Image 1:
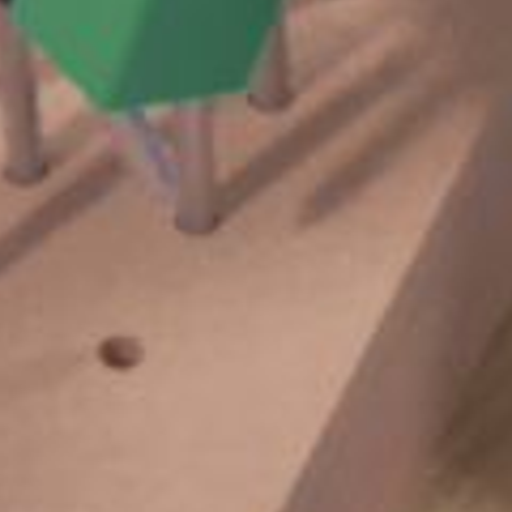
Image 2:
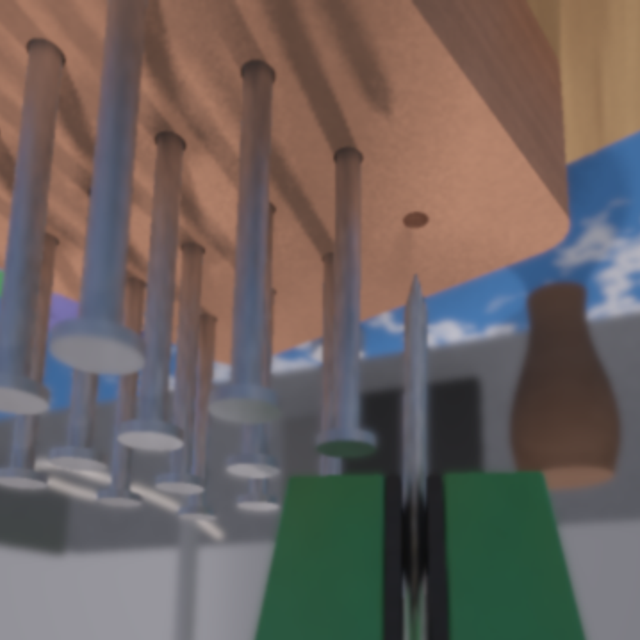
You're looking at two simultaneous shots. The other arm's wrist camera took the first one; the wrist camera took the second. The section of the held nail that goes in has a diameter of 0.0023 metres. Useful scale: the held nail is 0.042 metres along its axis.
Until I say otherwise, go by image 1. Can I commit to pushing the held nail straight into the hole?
No. Swing the held nail's rear end 16 degrees to the right and 8 degrees away from the viewer, pivoting on its tip. Shift the held nail 3.6 mm to the left and 2.2 mm toward the viewer. Then slide it straight in.
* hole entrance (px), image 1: (121, 352)
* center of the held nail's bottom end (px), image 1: (174, 210)
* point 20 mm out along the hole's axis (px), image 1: (100, 96)
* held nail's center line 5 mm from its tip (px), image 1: (146, 159)
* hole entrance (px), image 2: (415, 220)
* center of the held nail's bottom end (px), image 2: (415, 274)
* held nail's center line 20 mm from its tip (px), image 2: (414, 483)
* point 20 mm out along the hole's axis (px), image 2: (418, 401)
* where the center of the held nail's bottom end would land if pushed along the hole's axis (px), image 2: (414, 192)
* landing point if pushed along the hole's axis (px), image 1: (181, 320)

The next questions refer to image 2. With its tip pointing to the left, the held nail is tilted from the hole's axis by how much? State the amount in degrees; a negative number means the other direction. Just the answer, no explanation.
-1
